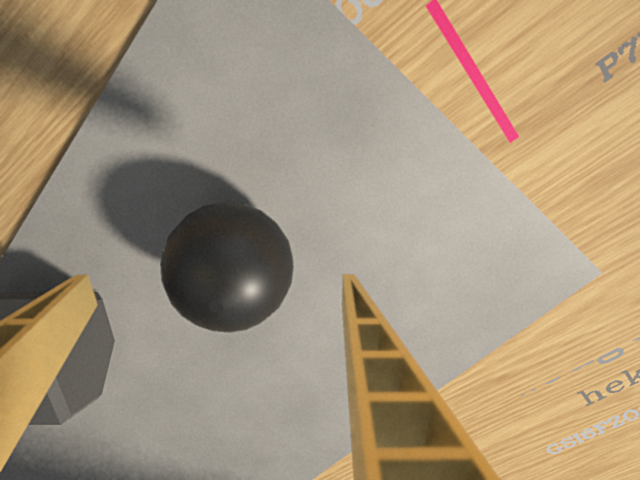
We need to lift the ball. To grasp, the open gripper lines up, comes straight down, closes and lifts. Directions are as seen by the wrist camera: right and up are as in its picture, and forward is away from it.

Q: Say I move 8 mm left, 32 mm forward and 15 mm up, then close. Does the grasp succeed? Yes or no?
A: No

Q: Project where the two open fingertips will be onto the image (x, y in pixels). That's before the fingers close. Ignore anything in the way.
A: (119, 234) and (312, 233)

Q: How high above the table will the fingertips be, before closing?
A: 32 mm
